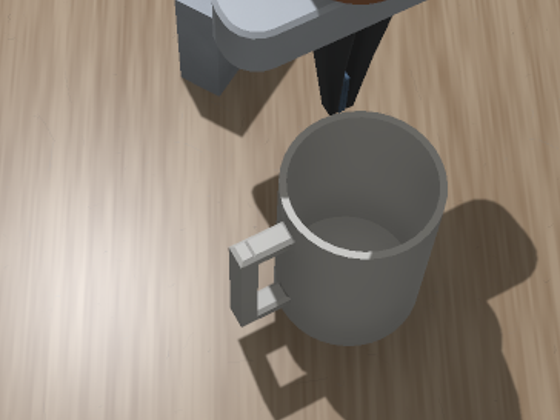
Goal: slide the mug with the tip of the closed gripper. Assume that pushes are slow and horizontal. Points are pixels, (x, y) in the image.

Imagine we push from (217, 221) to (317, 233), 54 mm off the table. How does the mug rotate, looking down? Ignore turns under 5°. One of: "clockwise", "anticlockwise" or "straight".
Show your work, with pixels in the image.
In the image, it goes mostly right.
The center of mass is at (342, 245). Projected to the push's height, it's at (343, 237).
The push's line passes through the center of mass.
Pushing right, through the center of mass, slides it with almost no turn.
Answer: straight
